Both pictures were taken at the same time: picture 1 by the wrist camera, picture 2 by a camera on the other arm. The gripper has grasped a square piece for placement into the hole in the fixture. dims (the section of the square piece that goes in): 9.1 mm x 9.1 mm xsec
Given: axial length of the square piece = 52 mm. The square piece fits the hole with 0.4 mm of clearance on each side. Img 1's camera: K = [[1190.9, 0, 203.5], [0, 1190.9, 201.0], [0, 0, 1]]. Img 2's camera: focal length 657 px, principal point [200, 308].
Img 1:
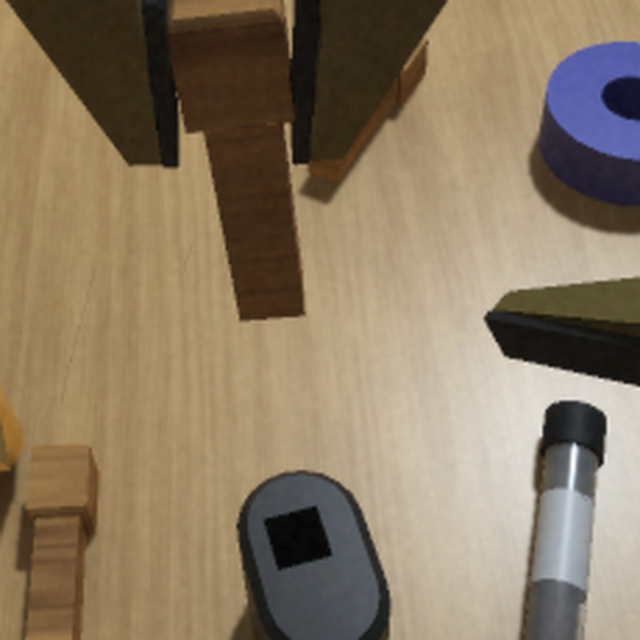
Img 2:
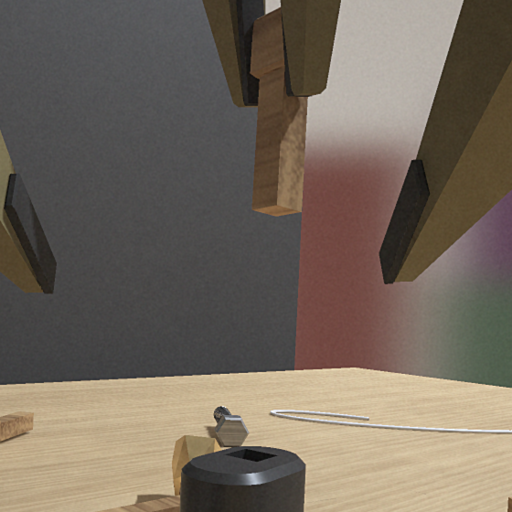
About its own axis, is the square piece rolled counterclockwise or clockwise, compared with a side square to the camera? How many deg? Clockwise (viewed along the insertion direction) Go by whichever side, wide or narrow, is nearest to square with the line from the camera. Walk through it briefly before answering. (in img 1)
Across its leading end, its midline runs from [239, 296] to [303, 291]
Square to the camera, that would run from [239, 298] to [303, 288]
So it's rolled about 5° clockwise
So: clockwise, 5°

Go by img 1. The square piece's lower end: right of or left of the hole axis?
left

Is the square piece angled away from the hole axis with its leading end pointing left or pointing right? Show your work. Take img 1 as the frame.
Leading end at [271, 293]
30 mm back along its center line: [246, 134]
If it were straight, that would be at [259, 144]
The difference has a component of 13.1 px left
At about 8.15 px/mm, that's 13.1 / 8.15 = 1.6 mm
Its upper end leans asin(1.6 / 30) = 3° that way, so its leading end points right
So: right

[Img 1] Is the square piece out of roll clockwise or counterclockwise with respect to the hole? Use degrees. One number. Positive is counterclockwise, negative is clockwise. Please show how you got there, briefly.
Across its leading end, its midline runs from [239, 296] to [303, 291]
Matched to the hole, that would run from [240, 302] to [302, 285]
So it's rolled about 13° clockwise
So: -13

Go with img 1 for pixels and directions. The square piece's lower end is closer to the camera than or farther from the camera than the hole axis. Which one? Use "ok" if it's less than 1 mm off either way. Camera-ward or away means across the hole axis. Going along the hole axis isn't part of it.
farther

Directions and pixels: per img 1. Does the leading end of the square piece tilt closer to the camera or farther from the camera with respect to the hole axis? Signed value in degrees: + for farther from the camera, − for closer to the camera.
-4

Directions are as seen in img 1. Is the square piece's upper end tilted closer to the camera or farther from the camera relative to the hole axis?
farther

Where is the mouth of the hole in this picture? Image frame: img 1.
[297, 537]

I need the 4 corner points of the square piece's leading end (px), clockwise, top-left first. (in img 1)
[239, 272], [302, 267], [305, 315], [239, 321]

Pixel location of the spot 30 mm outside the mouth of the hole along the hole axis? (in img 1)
[291, 450]

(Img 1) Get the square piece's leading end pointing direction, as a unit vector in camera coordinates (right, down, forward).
[0.14, 0.71, 0.69]

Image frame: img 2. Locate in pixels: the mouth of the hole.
[251, 455]

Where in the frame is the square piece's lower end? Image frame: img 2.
[276, 210]

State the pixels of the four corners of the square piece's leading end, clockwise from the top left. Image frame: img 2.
[251, 209], [276, 205], [301, 211], [276, 216]

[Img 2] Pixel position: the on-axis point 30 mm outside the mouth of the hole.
[256, 336]

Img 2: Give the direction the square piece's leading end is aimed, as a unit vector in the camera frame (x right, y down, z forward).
[-0.07, 1.00, -0.08]

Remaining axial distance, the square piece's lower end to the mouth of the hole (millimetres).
62.5 mm

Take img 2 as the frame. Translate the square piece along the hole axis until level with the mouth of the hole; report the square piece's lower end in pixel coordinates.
[265, 451]

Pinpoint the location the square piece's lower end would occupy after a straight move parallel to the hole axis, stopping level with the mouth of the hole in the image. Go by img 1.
[288, 504]
